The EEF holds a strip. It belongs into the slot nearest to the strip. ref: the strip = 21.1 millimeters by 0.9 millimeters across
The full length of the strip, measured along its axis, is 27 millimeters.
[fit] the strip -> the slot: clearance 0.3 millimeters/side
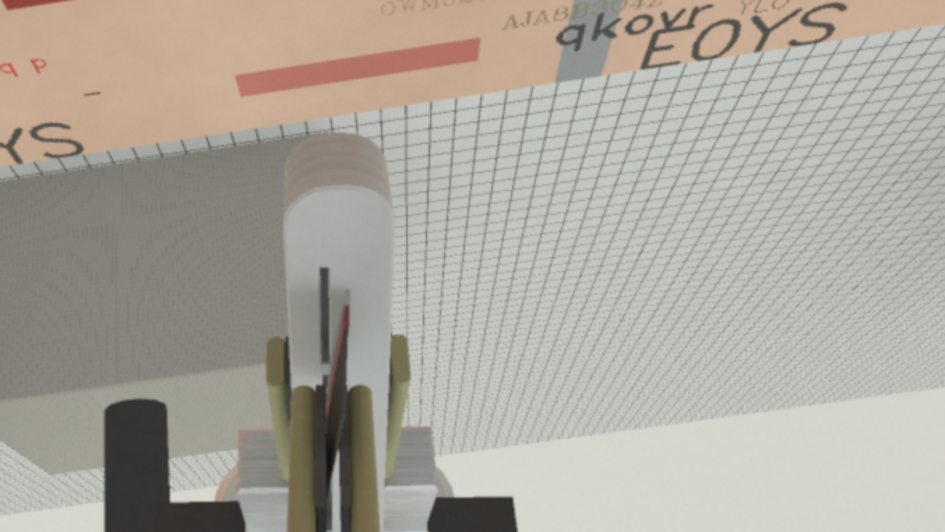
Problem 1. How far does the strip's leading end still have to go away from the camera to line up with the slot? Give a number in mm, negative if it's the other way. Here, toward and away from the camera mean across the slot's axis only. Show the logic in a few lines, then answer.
Leading end at [338, 335], slot at [325, 317]
Gap along the axis ≈ 0.2 mm
Pushed straight in, it lands at [338, 334]
Its miss has a component of 17.2 px further from the camera
Scale that way ≈ 4.3 px/mm
Offset = 17.2 / 4.3 = 4.0 mm
Answer: -4.0
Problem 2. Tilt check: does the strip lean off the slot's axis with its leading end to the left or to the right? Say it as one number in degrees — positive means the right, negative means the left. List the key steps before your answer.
Leading end at [338, 335]
20 mm back along its center line: [334, 425]
If it were straight, that would be at [343, 427]
The difference has a component of 8.3 px to the left
At about 6.52 px/mm, that's 8.3 / 6.52 = 1.3 mm
Its tail end leans asin(1.3 / 20) = 4° that way, so its leading end points to the right
Answer: 4
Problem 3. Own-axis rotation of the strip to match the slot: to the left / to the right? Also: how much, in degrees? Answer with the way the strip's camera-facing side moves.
8 degrees left
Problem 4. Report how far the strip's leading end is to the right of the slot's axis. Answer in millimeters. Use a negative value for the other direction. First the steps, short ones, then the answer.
Leading end at [338, 335], slot at [325, 317]
Gap along the axis ≈ 0.2 mm
Pushed straight in, it lands at [338, 334]
Its miss has a component of 13.0 px to the right
Scale that way ≈ 5.85 px/mm
Offset = 13.0 / 5.85 = 2.2 mm
Answer: 2.2
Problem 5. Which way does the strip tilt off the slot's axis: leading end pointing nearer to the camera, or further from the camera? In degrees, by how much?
1 degree further
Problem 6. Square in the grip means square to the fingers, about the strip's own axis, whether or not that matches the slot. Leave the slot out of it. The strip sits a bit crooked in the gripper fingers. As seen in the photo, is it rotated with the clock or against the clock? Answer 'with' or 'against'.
with
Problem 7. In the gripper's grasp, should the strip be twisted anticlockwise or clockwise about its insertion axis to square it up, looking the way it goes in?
Anticlockwise
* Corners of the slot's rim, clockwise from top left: [319, 268], [328, 268], [330, 363], [321, 363]
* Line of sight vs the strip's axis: 43 degrees
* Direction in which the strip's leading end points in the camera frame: [0.07, -0.57, 0.82]
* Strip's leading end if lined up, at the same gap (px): [325, 318]
